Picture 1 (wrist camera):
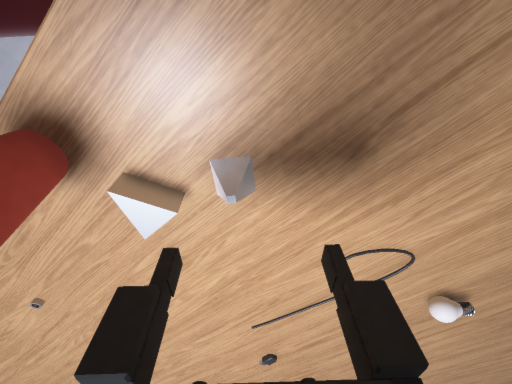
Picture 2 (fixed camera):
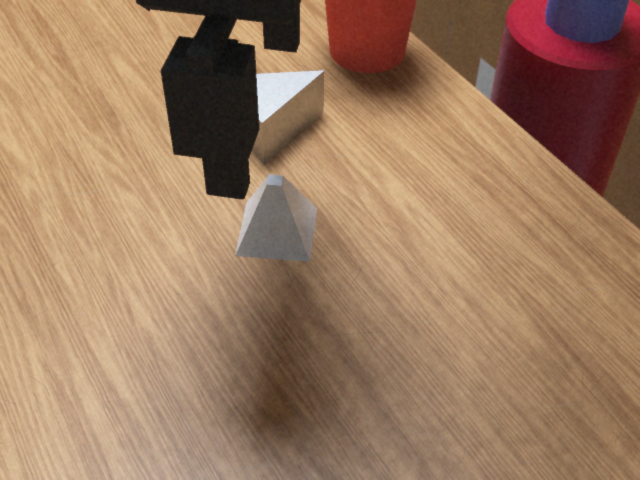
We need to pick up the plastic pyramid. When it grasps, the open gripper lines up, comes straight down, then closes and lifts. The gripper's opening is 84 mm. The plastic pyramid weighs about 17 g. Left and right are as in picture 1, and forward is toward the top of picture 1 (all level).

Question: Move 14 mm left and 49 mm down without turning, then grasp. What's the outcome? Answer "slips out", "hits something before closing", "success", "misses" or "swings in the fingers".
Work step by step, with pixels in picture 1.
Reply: Open fingertips: (177, 205) and (288, 203)
Their height above the table: 38 mm
Way in: clear.
Between the pads: nothing. They close 3 mm short of it.
Answer: misses

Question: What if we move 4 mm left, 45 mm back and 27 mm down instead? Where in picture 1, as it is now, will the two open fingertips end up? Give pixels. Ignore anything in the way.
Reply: (193, 267) and (299, 264)

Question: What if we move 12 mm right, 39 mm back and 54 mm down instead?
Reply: (217, 236) and (313, 234)

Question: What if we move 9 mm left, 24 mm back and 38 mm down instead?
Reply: (185, 237) and (294, 235)

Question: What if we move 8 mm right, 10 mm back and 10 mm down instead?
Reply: (199, 253) and (328, 250)

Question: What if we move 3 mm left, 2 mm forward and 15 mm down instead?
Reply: (180, 235) and (312, 232)

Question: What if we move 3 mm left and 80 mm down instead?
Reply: (198, 182) and (295, 181)

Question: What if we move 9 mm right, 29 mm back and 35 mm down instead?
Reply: (209, 244) and (317, 242)
